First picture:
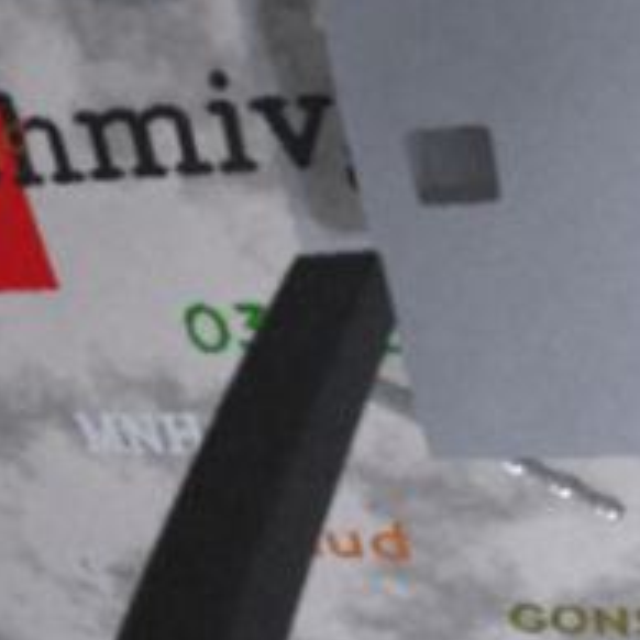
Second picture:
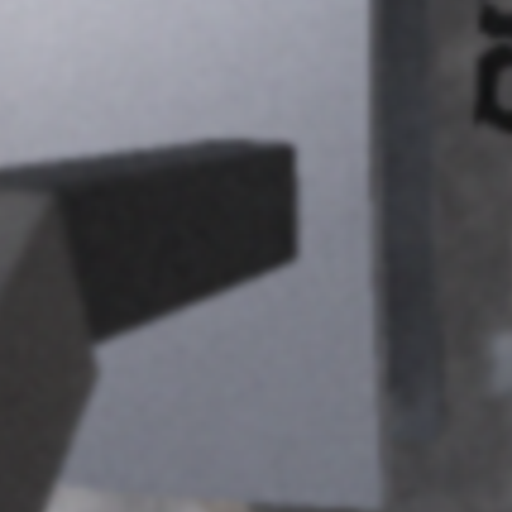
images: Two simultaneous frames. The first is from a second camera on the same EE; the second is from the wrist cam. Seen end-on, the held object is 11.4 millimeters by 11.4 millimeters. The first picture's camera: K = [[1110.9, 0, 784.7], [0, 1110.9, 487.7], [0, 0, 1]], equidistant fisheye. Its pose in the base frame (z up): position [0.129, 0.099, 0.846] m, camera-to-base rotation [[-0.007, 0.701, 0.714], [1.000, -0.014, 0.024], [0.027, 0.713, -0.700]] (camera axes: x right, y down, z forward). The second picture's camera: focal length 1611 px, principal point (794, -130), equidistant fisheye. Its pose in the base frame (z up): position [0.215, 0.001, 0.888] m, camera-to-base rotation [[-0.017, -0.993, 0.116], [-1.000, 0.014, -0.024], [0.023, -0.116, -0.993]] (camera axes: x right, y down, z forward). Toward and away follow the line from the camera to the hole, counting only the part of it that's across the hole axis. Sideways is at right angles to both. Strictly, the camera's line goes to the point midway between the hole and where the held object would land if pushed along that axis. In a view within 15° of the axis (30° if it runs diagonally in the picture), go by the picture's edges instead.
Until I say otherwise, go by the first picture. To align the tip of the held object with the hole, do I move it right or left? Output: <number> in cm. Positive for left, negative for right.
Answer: -0.61
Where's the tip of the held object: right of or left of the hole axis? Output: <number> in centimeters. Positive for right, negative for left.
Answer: -0.61
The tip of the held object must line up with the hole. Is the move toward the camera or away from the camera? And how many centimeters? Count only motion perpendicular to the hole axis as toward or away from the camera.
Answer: Toward, 0.56 cm
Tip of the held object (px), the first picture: (345, 291)
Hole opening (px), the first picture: (452, 166)
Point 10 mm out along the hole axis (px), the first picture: (436, 204)
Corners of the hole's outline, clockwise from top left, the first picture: (402, 130), (490, 124), (502, 202), (418, 207)
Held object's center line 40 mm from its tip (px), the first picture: (239, 542)
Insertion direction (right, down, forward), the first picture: [-0.03, -0.71, 0.70]
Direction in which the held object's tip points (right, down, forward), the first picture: [-0.03, -0.71, 0.70]
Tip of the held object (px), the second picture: (240, 203)
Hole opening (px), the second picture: (246, 194)
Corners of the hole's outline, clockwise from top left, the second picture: (194, 138), (297, 140), (299, 250), (196, 247)
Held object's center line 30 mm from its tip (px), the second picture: (119, 234)
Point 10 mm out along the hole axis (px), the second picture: (217, 201)
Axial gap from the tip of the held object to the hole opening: 2.65 cm
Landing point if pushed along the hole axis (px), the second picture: (315, 182)
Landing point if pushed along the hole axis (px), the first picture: (398, 179)
